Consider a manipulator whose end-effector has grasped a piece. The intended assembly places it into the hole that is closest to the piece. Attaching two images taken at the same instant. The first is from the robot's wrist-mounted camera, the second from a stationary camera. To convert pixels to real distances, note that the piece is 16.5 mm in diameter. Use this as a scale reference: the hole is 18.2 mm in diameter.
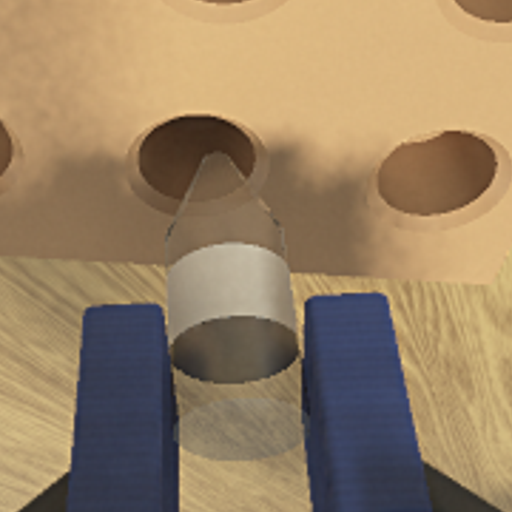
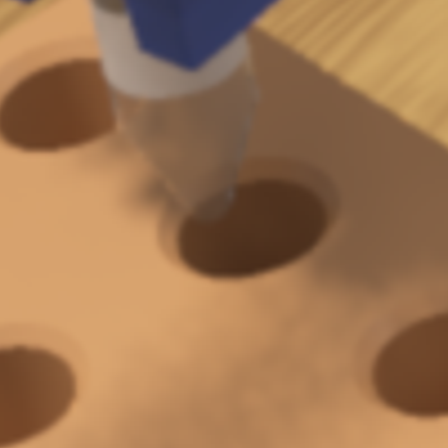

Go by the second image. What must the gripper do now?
Swing the piece's rear end 2.6° to the left and 4.4° toward the viewer, pivoting on its tip. Move the piece 4.0 mm to the right and 0.8 mm toward the viewer. Then push it straight in.
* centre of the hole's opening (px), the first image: (196, 168)
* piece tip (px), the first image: (216, 161)
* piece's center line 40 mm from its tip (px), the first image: (239, 405)
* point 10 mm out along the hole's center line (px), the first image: (197, 215)
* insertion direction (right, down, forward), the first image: [0.03, -0.71, 0.71]
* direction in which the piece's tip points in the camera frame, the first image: [-0.02, -0.76, 0.65]
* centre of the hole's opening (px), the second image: (248, 217)
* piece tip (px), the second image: (210, 211)
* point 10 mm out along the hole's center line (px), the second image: (229, 151)
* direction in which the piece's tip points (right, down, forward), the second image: [0.18, 0.76, 0.63]
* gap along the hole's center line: 1.7 mm
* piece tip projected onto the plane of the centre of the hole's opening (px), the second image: (213, 222)
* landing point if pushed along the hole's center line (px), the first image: (216, 154)
